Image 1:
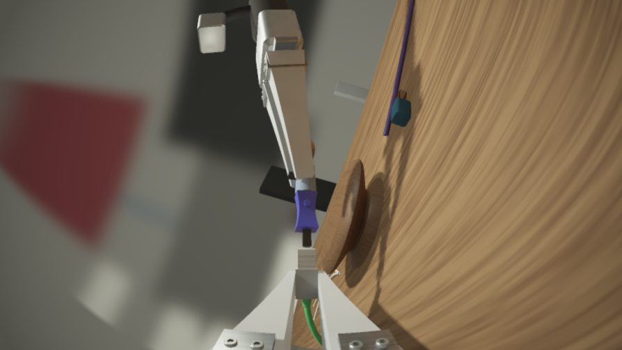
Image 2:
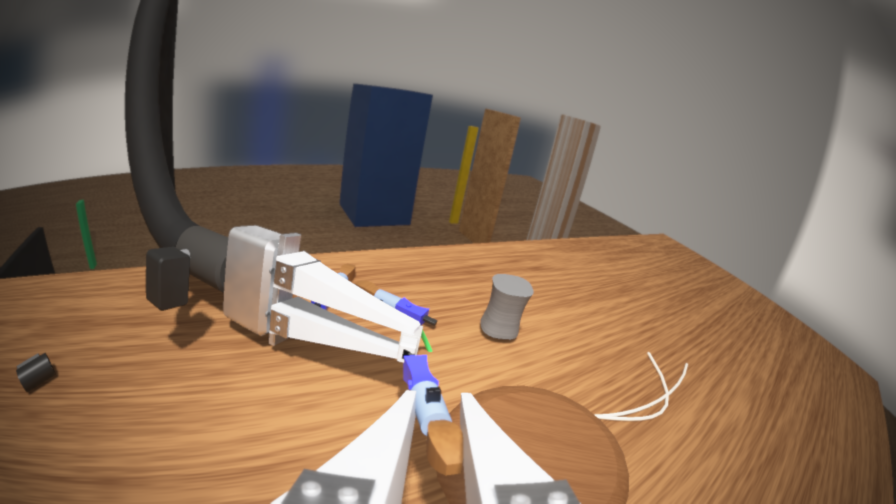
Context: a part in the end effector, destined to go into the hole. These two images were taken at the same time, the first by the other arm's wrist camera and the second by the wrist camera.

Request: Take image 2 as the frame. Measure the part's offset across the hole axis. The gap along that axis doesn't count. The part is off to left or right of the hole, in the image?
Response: Right

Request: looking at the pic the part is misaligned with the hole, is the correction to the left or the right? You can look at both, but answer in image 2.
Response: to the left

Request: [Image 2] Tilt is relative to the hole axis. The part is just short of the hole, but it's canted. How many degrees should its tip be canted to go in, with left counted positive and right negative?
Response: -15.7°

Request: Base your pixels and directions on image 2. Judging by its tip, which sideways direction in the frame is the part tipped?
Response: Left

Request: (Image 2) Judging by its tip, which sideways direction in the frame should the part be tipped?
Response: Right
